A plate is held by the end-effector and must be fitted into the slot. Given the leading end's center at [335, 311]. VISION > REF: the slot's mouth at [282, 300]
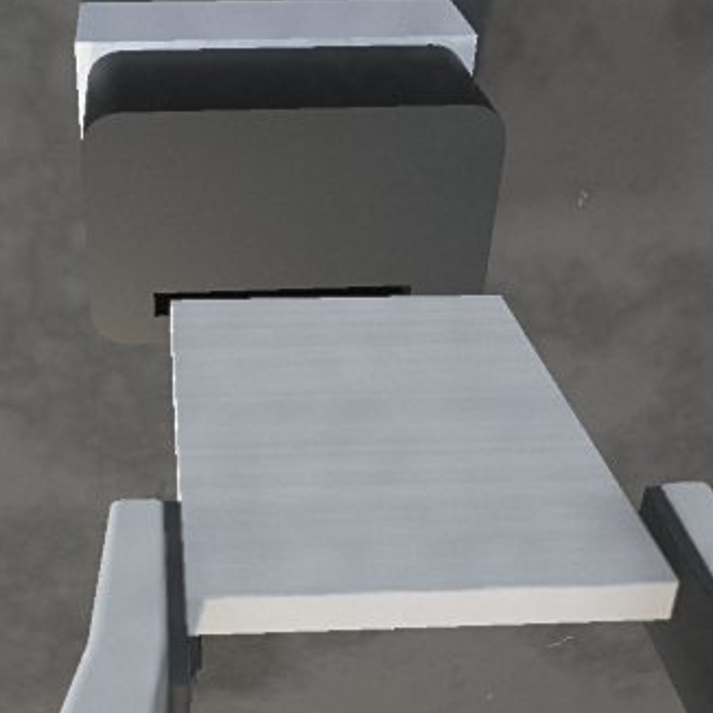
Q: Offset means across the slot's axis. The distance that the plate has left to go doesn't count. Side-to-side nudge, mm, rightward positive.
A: -9.2 mm
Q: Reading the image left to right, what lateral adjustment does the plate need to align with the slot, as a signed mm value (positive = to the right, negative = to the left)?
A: -9.2 mm
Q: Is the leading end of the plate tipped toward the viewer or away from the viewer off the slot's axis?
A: Away
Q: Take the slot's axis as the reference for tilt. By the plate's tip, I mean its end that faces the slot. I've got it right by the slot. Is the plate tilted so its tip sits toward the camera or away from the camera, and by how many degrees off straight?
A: Tip away from the camera, 5°
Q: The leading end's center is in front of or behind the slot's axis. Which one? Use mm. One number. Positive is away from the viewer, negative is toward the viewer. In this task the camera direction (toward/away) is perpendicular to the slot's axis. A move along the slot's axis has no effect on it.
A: -27.2
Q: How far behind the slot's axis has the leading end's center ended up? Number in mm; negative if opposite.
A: -27.2
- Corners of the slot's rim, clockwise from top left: [153, 293], [411, 285], [409, 308], [154, 316]
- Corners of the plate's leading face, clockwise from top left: [170, 299], [500, 294], [496, 323], [170, 328]
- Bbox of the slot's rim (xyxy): [153, 285, 411, 316]
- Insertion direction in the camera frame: [-0.06, -0.51, 0.86]
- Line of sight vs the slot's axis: 34°
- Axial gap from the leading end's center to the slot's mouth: 46.6 mm
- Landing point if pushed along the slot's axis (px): [300, 183]
